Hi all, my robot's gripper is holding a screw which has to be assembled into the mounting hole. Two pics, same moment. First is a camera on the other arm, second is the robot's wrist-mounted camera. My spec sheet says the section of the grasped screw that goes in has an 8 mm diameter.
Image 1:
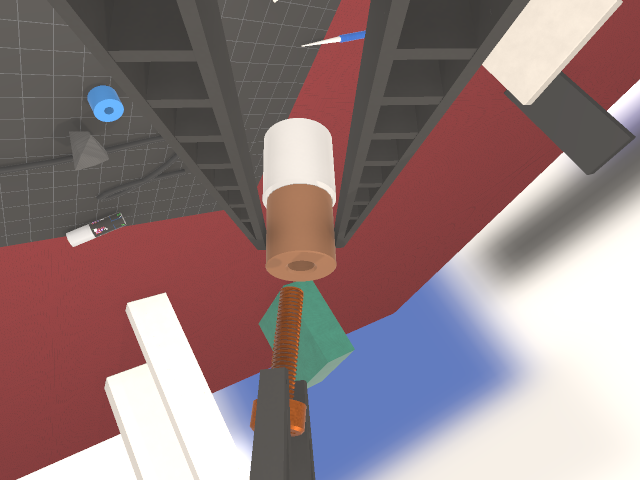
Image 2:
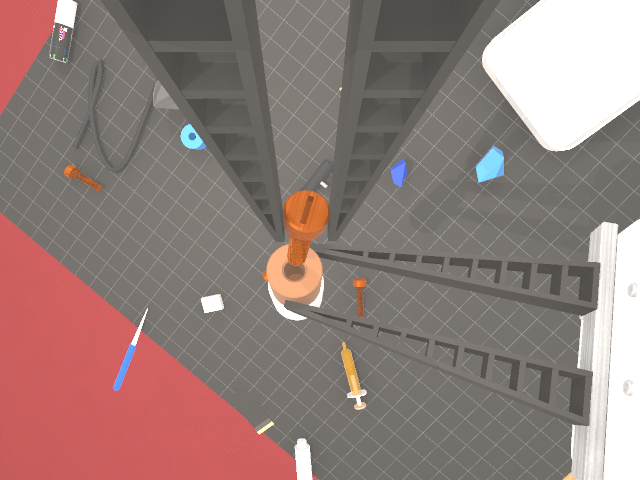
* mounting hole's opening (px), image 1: (301, 267)
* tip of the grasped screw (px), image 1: (292, 291)
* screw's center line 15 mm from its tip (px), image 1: (287, 334)
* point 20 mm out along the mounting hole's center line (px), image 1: (302, 325)
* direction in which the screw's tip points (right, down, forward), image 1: [0.06, -0.83, 0.55]
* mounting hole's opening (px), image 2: (294, 269)
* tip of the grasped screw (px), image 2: (296, 257)
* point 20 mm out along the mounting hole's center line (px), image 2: (293, 256)
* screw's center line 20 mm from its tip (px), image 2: (300, 238)
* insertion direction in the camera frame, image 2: [-0.02, 0.31, 0.95]
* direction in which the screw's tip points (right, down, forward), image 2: [-0.13, 0.39, 0.91]
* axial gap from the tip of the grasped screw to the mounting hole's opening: 8.6 mm
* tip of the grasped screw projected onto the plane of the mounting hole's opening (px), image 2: (297, 262)
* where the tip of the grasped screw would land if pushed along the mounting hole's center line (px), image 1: (291, 267)

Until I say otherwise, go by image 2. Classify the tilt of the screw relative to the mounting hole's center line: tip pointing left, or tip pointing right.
left

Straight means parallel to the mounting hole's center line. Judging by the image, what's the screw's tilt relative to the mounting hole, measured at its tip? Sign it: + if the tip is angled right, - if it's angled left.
-6°

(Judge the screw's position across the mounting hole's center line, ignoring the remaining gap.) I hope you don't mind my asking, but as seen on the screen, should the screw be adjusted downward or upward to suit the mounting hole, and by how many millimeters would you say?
Downward, 3.0 mm

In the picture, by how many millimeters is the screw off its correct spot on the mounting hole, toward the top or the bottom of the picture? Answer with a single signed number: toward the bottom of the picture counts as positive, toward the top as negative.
-3.0 mm

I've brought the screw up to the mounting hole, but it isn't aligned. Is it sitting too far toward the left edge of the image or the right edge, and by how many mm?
The right edge, 1.0 mm

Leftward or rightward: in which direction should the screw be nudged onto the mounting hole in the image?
Leftward

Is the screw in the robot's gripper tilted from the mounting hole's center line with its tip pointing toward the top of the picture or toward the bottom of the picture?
down

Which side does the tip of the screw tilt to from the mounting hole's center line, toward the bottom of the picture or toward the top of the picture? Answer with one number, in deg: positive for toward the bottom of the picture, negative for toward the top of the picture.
5
